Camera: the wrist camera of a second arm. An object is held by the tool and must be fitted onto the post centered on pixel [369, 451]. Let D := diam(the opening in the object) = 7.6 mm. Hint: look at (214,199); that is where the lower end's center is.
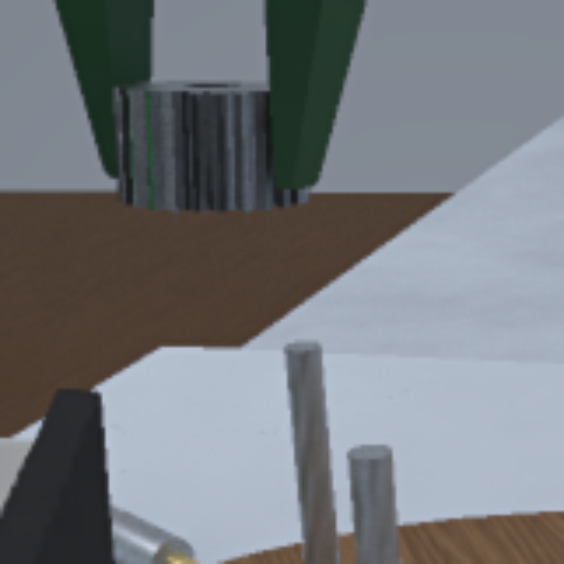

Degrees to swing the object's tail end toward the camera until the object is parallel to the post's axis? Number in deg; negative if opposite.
4
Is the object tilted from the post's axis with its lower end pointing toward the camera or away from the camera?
Toward
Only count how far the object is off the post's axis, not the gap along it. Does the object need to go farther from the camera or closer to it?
Closer to the camera, by 23.3 mm.
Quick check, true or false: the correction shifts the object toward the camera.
True
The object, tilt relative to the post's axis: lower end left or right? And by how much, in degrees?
Left, 4°
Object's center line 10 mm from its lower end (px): (212,123)
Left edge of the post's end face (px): (347,453)
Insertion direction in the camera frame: [0.05, 0.93, 0.36]
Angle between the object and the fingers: 3°
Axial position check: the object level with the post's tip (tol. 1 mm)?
No
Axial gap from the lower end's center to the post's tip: 29.6 mm
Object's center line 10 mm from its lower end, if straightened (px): (206,124)
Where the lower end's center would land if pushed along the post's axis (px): (236,408)
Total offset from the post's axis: 29.0 mm
